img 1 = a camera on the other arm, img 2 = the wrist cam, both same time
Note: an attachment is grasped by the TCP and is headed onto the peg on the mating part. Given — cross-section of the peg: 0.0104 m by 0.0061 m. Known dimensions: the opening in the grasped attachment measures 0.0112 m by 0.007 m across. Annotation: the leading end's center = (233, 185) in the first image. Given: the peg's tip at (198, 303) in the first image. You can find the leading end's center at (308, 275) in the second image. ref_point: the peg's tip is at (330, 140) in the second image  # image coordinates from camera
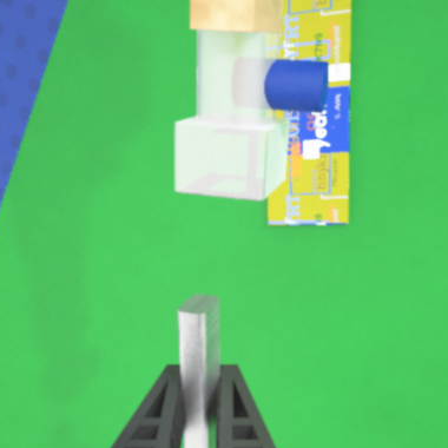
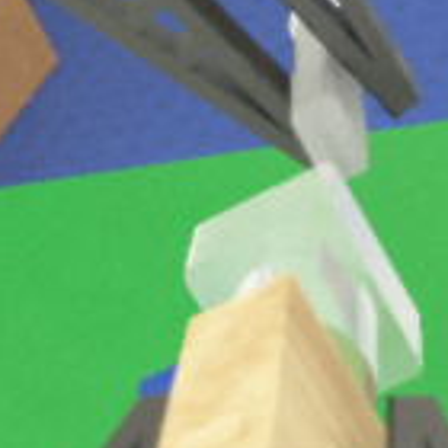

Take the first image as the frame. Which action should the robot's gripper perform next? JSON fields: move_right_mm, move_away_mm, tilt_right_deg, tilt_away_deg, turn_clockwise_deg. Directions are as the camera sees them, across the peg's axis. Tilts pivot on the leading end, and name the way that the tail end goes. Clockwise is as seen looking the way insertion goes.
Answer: {"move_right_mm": -7.1, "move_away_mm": -3.7, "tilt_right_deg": -2, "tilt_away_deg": 0, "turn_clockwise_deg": 2}
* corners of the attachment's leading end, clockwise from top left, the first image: (173, 192), (208, 172), (286, 179), (263, 201)
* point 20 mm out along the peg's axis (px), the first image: (195, 205)
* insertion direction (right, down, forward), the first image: [0.00, 0.89, 0.45]
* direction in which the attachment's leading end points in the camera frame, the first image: [-0.04, 0.89, 0.45]
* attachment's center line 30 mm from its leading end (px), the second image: (295, 408)
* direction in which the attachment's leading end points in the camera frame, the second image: [0.02, -0.44, 0.90]
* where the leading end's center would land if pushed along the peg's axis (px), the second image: (309, 202)
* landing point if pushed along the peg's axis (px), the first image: (233, 296)

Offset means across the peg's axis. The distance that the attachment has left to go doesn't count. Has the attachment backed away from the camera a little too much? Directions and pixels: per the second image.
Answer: Yes

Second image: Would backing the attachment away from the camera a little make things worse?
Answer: Yes

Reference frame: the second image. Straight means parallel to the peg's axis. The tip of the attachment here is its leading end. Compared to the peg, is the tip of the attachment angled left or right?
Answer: Right.

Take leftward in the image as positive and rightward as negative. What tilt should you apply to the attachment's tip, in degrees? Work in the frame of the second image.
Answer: 2°
